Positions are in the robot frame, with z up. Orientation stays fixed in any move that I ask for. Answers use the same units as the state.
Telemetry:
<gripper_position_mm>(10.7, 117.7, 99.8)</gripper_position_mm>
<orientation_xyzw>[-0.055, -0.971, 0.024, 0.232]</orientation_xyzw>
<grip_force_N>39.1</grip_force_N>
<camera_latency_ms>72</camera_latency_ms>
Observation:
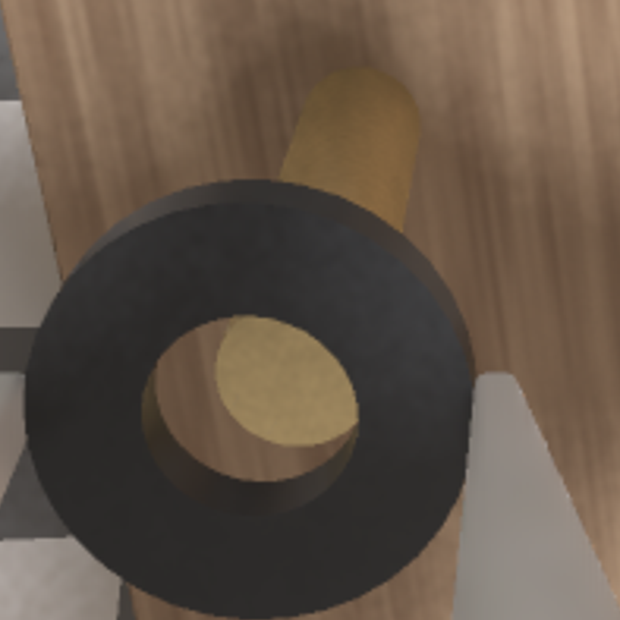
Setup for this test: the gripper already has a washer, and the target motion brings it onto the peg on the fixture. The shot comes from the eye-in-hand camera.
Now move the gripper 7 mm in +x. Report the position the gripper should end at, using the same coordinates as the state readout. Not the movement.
(17.7, 117.7, 99.8)
